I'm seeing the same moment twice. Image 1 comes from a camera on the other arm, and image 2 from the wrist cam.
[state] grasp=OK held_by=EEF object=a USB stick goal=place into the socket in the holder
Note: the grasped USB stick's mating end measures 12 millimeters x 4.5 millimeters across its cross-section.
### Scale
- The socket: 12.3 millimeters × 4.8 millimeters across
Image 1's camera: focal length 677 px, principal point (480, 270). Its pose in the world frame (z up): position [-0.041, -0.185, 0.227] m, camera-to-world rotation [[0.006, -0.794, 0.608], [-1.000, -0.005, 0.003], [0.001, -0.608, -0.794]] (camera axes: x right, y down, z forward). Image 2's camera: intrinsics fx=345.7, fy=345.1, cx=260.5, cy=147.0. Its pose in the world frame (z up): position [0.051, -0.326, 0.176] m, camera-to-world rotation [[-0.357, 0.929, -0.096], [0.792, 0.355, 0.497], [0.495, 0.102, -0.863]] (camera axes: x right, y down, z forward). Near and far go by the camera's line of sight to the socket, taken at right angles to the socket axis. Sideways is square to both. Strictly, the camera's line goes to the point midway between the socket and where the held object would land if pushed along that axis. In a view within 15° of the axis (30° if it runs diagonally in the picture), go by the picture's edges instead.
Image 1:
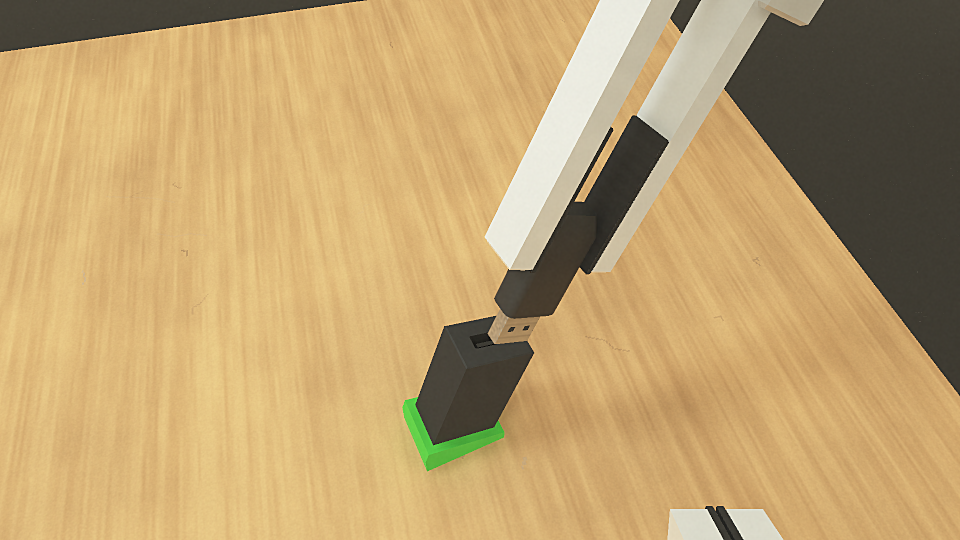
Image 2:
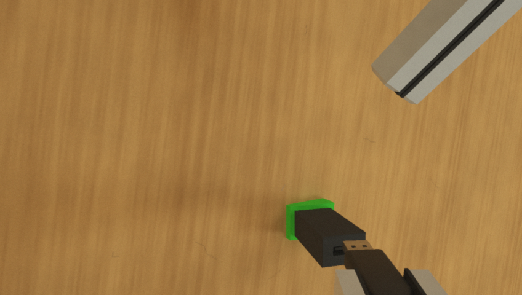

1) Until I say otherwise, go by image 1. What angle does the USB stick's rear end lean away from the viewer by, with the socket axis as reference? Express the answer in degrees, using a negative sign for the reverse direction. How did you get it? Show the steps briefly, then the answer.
If it were straight, the USB stick would be seen about 43° from end-on
It's seen about 54° from end-on
Its rear end leans 54 - 43 = 11° away from the viewer, so its leading end points toward the viewer
So: 11
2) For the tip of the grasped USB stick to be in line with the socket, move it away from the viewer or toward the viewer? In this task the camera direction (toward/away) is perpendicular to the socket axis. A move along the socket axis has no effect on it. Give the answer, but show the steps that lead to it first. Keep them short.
Image 1: leading end at (507, 337), socket at (489, 338)
Image 2: leading end at (354, 244), socket at (344, 250)
Let g be the gap along the axis, d the offset away from image 1's camera, and s the offset to the right in image 1
s ≈ 4.5 mm
In image 1 it looks 2.4 mm out along the axis: 0.67 g + 0.75 d - 0.01 s = 2.4
In image 2 it looks -5.3 mm across the axis (down is positive): 1.0 d - 0.04 s = -5.3
Solving: g = 9.4 mm, d = -5.1 mm
So: Away
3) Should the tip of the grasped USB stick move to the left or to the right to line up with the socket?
Left
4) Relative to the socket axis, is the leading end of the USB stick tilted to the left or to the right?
Left
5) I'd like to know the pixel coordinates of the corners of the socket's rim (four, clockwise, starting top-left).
(468, 336), (503, 328), (510, 341), (475, 349)
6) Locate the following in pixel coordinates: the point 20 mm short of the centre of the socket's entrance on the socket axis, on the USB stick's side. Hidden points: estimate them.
(509, 295)
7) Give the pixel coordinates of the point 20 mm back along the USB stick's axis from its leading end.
(535, 285)
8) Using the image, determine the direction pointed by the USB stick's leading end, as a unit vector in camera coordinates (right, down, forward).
[-0.36, 0.77, 0.53]
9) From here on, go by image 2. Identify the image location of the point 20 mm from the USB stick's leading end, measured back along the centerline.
(370, 268)
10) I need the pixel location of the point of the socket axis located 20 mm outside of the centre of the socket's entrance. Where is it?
(364, 268)
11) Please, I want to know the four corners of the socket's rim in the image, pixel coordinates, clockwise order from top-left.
(333, 246), (355, 244), (355, 253), (333, 256)
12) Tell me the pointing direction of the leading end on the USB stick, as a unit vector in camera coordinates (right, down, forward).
[-0.06, -0.23, 0.97]
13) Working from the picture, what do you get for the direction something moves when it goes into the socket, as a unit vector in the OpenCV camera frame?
[-0.22, -0.12, 0.97]
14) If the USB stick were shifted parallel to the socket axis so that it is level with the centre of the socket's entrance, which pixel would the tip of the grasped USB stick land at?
(345, 237)
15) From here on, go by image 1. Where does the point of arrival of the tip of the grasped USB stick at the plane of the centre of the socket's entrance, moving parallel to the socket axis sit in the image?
(498, 356)
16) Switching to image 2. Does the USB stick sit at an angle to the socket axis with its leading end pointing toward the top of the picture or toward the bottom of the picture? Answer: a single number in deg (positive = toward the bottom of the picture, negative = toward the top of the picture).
-11
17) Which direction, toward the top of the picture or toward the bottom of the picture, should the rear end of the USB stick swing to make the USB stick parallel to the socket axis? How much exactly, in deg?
11° up
